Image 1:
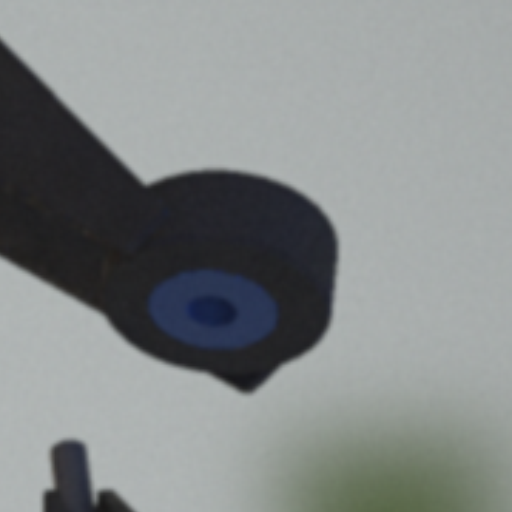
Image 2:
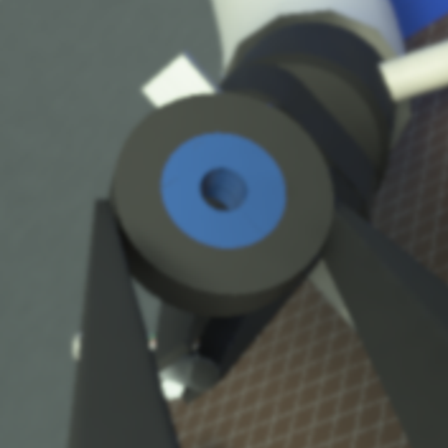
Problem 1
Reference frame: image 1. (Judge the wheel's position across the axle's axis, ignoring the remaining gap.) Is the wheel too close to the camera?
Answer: Yes.

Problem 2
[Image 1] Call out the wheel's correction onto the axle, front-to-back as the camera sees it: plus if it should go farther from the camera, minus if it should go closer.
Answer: +9.5 mm

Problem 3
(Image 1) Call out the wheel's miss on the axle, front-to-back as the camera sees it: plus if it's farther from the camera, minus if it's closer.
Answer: -9.5 mm

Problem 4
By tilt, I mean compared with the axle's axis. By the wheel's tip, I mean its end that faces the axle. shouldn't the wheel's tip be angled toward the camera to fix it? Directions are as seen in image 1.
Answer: yes

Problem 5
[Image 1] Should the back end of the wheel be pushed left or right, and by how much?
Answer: Left, 17°

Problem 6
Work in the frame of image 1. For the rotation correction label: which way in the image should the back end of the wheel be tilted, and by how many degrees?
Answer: Left, 17°

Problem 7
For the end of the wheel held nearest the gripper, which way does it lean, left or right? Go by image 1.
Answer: right

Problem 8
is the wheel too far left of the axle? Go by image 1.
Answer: no

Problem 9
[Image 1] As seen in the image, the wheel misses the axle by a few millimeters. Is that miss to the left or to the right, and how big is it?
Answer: To the right, 23.8 mm
